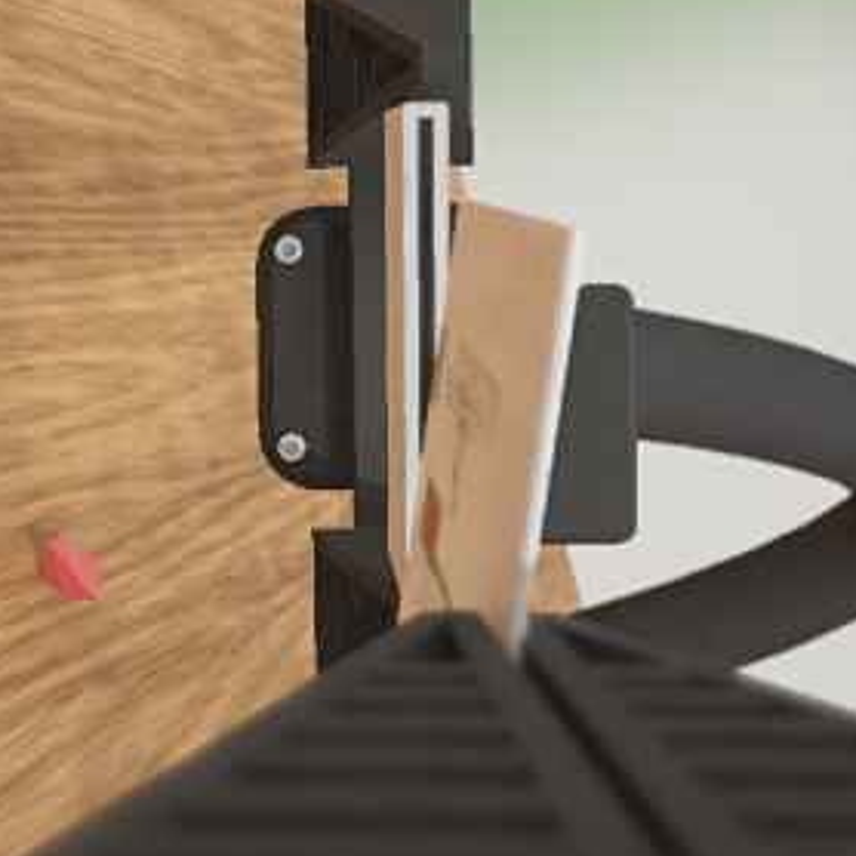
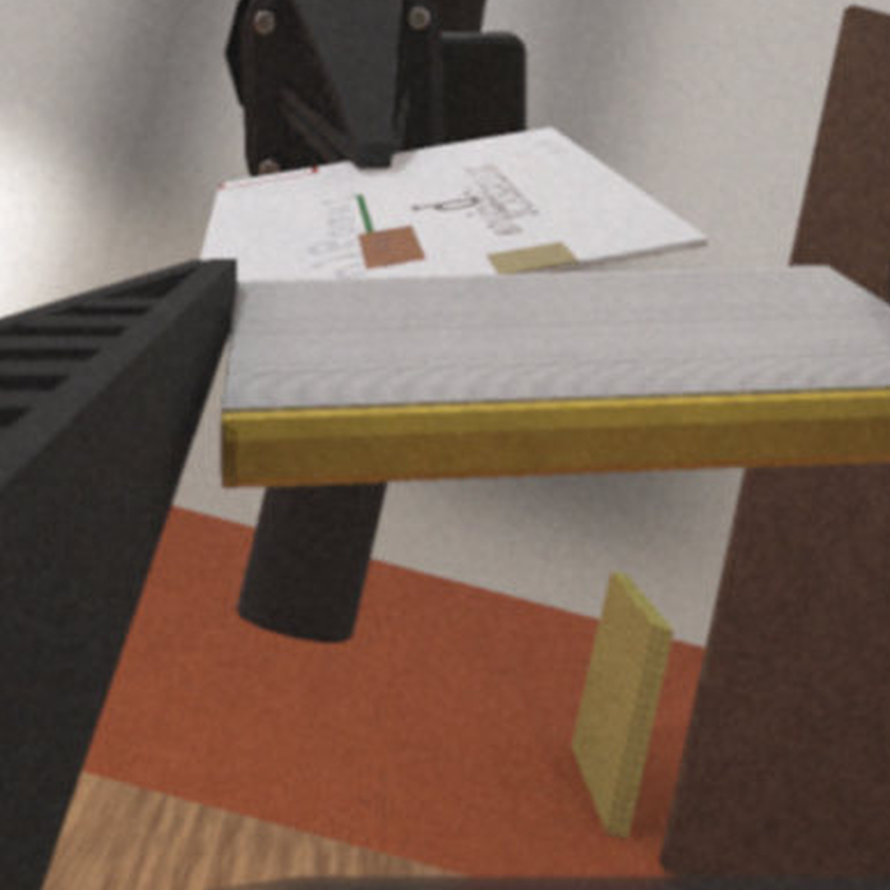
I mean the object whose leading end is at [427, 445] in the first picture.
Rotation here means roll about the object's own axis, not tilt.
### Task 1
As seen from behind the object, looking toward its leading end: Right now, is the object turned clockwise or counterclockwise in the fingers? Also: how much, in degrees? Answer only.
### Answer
clockwise, 7.4°

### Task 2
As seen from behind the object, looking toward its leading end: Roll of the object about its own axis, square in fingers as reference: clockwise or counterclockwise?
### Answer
clockwise

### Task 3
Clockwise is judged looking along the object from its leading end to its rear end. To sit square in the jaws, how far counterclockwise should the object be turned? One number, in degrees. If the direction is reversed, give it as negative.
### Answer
-7.4

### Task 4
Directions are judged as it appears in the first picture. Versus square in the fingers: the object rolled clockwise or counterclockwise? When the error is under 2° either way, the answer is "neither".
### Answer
clockwise
